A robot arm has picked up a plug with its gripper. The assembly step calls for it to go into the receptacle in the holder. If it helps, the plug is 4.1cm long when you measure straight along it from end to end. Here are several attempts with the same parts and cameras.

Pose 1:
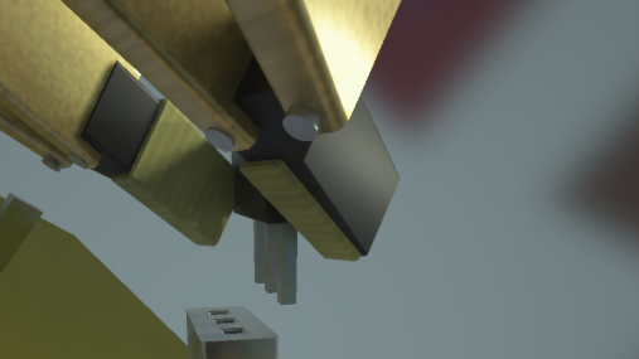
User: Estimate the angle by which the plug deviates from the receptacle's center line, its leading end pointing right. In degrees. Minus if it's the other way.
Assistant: 1.4
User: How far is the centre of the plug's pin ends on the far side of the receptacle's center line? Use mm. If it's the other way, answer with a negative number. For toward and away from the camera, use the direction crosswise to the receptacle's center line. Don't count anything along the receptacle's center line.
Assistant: -0.4
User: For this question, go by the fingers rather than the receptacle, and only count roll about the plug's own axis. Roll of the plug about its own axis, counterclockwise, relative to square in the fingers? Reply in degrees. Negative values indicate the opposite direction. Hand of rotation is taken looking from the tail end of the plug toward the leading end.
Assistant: -31.9
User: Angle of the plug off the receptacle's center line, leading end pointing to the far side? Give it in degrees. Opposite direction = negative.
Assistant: 5.3
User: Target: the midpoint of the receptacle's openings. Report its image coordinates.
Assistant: (225, 320)

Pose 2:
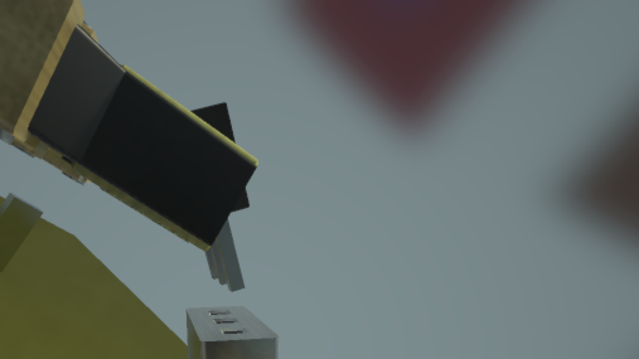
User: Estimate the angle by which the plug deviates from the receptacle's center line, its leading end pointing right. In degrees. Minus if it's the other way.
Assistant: 13.8
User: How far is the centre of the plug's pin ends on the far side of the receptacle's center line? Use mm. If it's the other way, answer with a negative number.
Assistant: 8.4
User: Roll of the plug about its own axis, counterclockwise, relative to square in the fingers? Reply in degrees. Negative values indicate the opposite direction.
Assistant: 3.0
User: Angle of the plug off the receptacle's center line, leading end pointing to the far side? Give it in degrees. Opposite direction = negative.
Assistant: 4.1
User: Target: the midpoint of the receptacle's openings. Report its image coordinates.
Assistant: (225, 320)

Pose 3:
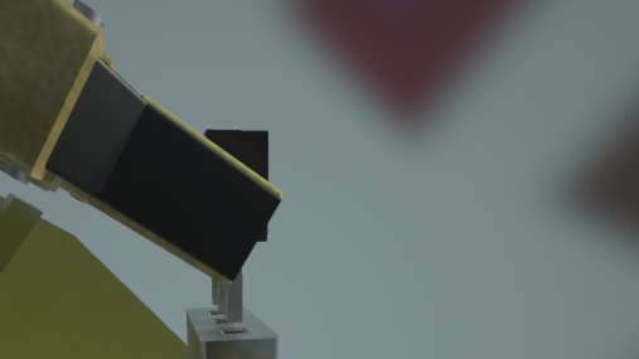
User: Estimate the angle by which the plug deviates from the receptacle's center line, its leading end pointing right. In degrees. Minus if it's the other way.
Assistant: 0.0
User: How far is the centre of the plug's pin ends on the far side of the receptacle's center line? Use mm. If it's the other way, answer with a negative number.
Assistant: 0.0
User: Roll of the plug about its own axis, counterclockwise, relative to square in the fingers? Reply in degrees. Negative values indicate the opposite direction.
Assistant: 0.0
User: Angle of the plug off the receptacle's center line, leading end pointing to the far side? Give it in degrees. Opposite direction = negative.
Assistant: 0.0
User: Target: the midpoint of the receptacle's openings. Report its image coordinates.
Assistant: (225, 320)

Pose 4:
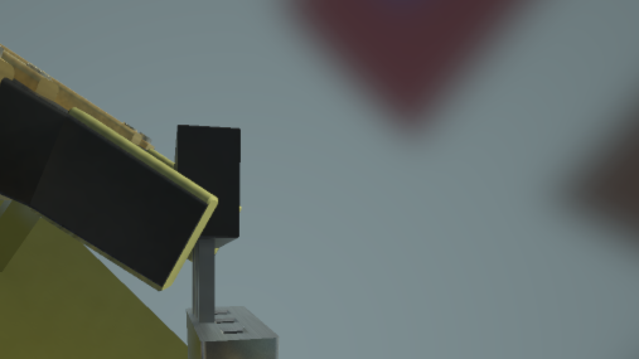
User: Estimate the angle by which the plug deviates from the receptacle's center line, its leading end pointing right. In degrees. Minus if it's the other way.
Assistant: -1.6
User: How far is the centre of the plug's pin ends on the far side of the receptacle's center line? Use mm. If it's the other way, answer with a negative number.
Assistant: -3.3
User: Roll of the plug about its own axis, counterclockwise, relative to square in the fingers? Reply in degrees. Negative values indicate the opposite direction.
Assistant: 15.2
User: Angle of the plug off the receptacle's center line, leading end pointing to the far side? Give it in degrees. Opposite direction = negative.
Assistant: -6.3
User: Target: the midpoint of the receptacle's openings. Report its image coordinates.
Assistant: (225, 320)

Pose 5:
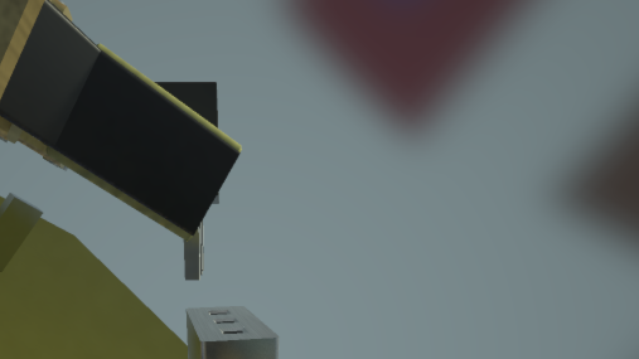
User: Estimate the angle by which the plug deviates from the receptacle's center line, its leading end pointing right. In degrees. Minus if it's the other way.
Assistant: -0.3
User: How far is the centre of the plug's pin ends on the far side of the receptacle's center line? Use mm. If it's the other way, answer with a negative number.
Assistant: 4.1
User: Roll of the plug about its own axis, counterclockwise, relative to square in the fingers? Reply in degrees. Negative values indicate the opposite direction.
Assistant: -8.8
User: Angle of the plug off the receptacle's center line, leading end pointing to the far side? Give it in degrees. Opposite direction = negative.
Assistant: -0.4
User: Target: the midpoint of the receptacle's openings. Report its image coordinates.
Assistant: (225, 320)

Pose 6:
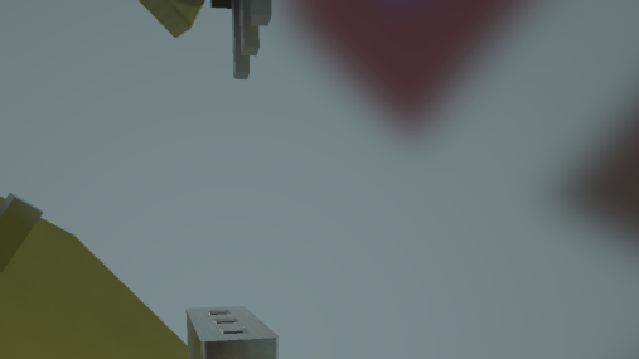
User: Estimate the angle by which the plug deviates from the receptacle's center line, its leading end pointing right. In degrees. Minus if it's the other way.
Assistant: 1.1
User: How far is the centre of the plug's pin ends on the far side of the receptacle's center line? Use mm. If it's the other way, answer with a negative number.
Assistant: 0.7
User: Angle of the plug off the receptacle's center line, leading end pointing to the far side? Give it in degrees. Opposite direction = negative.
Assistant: -7.7
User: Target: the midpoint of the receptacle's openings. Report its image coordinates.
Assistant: (225, 320)

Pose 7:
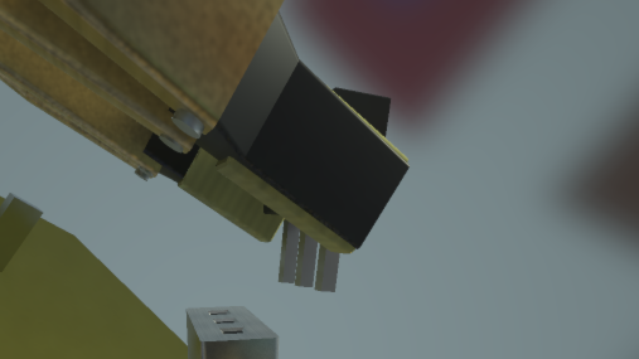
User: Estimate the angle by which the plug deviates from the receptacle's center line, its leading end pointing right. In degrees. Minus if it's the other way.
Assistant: -4.4
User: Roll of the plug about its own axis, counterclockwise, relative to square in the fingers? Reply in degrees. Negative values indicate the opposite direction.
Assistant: -0.2
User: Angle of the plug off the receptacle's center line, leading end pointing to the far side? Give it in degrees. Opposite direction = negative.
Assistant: -3.7
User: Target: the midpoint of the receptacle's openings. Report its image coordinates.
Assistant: (225, 320)
